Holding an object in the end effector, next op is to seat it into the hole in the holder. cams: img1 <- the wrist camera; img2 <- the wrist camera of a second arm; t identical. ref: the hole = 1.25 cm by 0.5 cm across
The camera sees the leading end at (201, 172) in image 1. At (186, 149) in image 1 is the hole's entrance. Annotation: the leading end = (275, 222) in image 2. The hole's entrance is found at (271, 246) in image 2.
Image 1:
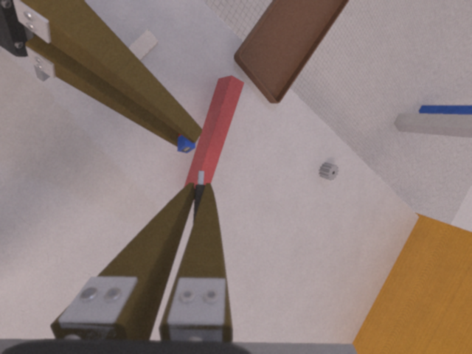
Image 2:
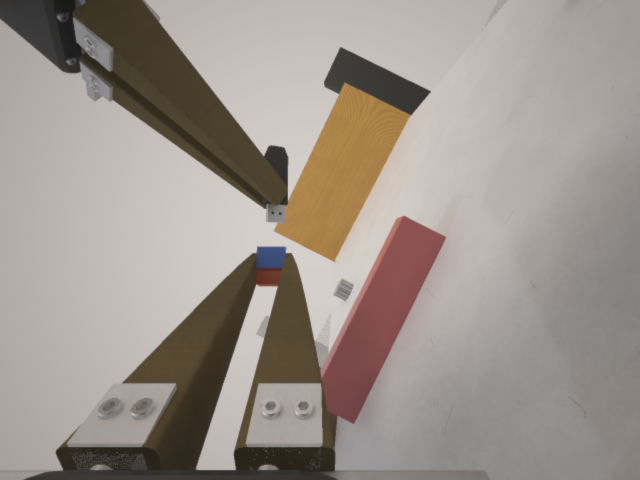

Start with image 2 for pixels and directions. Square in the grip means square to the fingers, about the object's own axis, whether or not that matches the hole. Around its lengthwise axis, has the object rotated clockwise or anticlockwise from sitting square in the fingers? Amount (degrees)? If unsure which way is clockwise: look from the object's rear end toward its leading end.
11 degrees clockwise
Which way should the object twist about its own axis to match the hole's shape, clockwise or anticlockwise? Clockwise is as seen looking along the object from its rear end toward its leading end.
Clockwise
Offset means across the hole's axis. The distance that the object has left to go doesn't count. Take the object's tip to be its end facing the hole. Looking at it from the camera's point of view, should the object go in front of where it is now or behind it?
front
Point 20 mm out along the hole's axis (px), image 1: (184, 172)
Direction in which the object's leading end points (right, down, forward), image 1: [0.02, -0.97, 0.25]
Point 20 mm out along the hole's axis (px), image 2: (272, 214)
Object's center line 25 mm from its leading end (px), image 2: (275, 185)
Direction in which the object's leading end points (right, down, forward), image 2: [0.00, 1.00, -0.09]
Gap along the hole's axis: 17.6 mm
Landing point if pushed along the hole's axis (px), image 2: (275, 248)
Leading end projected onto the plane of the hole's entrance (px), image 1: (202, 153)
